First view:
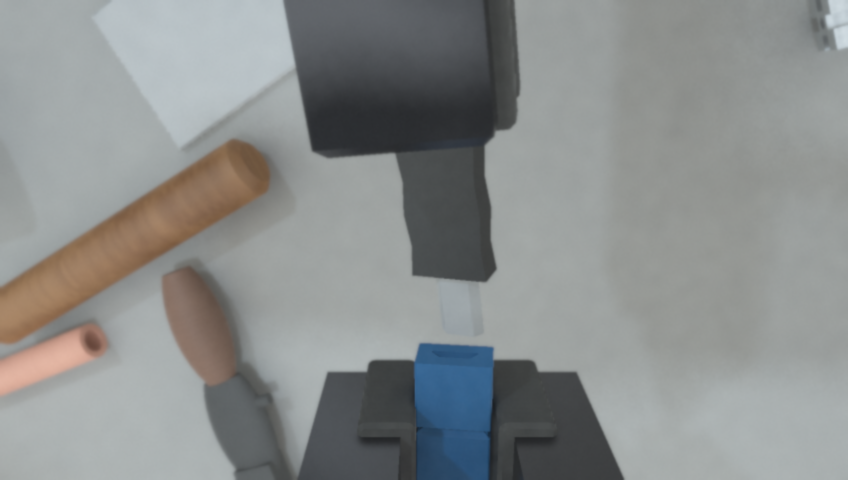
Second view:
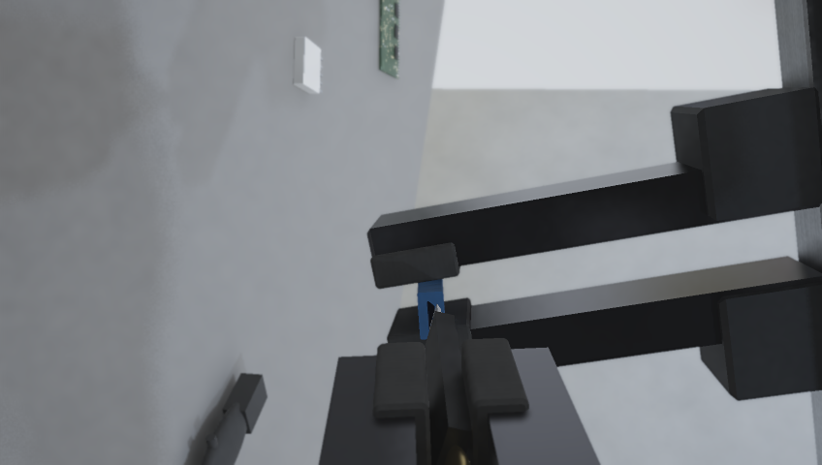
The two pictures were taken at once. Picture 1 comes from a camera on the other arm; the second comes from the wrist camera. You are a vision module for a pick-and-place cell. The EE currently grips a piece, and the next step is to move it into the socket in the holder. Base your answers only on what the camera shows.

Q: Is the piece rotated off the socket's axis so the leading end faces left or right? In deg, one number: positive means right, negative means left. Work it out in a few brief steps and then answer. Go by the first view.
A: Leading end at (461, 333)
20 mm back along its center line: (441, 165)
If it were straight, that would be at (463, 163)
The difference has a component of 21.8 px left
At about 9.62 px/mm, that's 21.8 / 9.62 = 2.3 mm
Its tail end leans asin(2.3 / 20) = 7° that way, so its leading end points right
Final answer: 7
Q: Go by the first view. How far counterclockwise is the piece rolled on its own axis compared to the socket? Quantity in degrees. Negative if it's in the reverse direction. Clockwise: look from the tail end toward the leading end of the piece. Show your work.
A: Across its leading end, its midline runs from (441, 330) to (482, 335)
Matched to the socket, that would run from (439, 334) to (483, 332)
So it's rolled about 19° clockwise
Final answer: -19
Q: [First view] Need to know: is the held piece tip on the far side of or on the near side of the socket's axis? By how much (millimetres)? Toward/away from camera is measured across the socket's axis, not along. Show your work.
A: The first view: leading end at (461, 333), socket at (454, 354)
The second view: leading end at (435, 317), socket at (431, 315)
Let g be the gap along the axis, d the offset away from the first view's camera, and s the offset to the right in the first view
s ≈ 0.7 mm
In the first view it looks 2.5 mm out along the axis: 0.86 g + 0.51 d = 2.5
In the second view it looks 0.7 mm across the axis (right is positive): -0.99 d - 0.14 s = 0.7
Solving: g = 3.4 mm, d = -0.8 mm
Final answer: Near side, 0.8 mm
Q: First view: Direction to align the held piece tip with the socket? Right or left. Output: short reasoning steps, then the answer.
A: Leading end at (461, 333), socket at (454, 354)
Gap along the axis ≈ 3.4 mm
Pushed straight in, it lands at (461, 358)
Its miss has a component of 6.4 px right
Scale that way ≈ 8.56 px/mm
Offset = 6.4 / 8.56 = 0.7 mm
Final answer: Left
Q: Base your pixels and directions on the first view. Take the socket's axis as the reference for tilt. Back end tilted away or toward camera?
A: toward
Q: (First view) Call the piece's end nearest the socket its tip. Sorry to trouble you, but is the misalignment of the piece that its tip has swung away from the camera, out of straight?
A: Yes
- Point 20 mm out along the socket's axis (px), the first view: (456, 191)
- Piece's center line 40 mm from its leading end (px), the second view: (451, 455)
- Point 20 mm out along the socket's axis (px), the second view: (431, 356)
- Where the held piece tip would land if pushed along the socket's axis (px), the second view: (435, 311)
